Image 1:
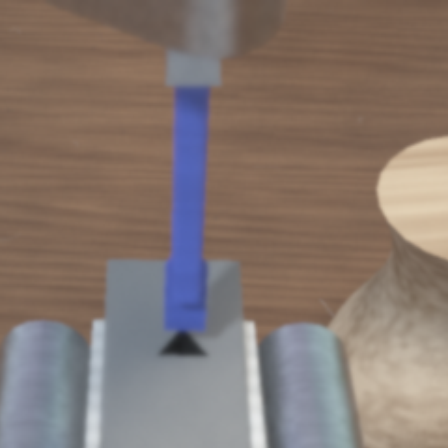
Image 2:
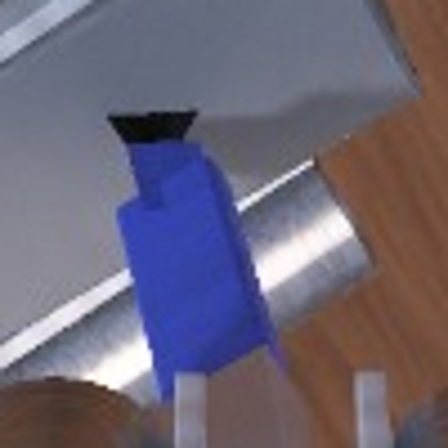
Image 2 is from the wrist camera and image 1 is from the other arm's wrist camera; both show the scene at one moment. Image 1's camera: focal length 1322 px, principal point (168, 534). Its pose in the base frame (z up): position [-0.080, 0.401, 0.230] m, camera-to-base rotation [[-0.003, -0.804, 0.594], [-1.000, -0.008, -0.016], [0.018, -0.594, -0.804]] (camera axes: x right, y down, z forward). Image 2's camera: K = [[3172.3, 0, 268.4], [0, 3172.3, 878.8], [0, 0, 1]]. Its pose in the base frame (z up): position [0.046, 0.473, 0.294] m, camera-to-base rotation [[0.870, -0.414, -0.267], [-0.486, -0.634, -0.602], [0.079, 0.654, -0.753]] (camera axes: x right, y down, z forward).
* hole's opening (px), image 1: (182, 345)
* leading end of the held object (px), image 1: (184, 323)
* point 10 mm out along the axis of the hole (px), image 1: (185, 262)
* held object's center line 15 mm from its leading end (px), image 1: (188, 189)
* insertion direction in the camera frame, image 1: [-0.02, 0.65, 0.76]
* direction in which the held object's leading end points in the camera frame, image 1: [-0.02, 0.66, 0.75]
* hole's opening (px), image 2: (153, 138)
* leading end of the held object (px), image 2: (162, 160)
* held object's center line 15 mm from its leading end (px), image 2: (198, 293)
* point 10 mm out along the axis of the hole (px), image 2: (175, 223)
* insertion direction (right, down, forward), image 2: [-0.15, -0.62, 0.77]
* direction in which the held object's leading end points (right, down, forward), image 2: [-0.15, -0.62, 0.77]
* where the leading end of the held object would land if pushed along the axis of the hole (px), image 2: (156, 138)
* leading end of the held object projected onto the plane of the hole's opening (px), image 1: (183, 344)
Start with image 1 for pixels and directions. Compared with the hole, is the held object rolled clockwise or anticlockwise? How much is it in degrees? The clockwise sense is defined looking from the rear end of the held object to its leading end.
0°
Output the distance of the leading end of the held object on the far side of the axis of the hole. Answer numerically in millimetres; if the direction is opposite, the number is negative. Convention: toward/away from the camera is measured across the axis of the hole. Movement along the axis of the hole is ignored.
0
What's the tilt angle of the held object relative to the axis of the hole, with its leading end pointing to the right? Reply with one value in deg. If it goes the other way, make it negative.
0
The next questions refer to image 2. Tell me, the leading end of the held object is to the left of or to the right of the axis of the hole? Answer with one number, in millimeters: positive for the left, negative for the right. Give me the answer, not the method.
0
